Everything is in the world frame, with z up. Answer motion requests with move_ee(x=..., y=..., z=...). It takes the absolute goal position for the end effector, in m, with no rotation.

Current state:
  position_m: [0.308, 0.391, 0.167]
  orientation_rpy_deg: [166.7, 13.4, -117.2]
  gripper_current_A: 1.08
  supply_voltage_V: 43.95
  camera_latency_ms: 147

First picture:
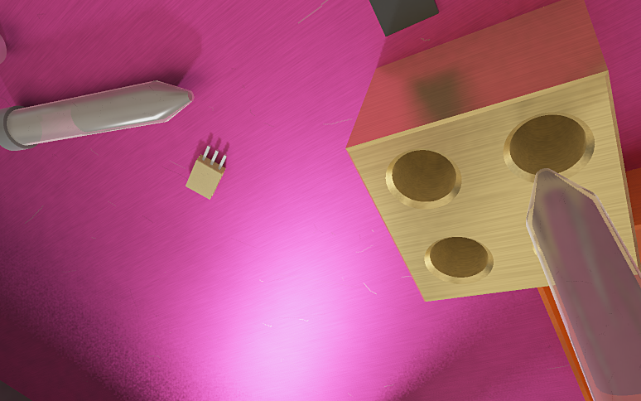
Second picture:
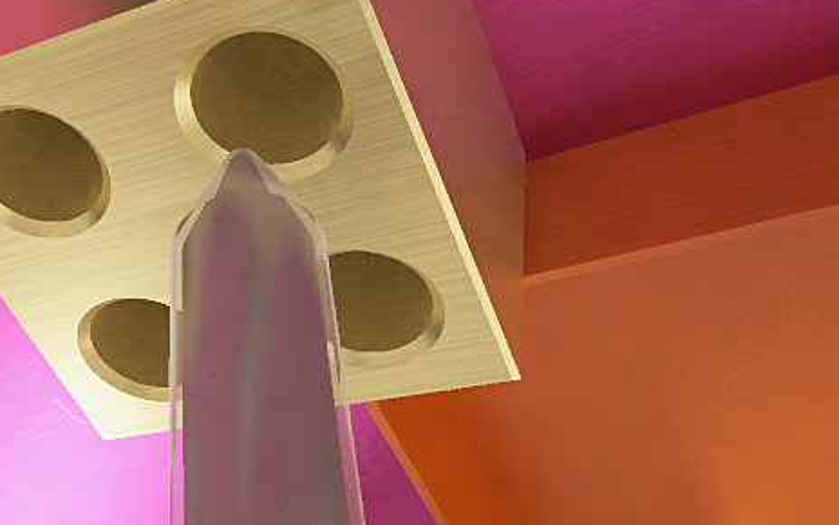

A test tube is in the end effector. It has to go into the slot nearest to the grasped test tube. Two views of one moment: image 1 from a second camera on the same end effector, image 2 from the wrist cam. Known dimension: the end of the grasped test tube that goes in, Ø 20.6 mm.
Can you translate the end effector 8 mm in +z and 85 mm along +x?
move_ee(x=0.393, y=0.391, z=0.175)

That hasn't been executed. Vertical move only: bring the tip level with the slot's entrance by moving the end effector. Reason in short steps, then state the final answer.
Now at [0.308, 0.391, 0.167]
Move by [0.000, 0.000, -0.010]
x: 0.308 + 0.000 = 0.308
y: 0.391 + 0.000 = 0.391
z: 0.167 - 0.010 = 0.157
So: move_ee(x=0.308, y=0.391, z=0.157)
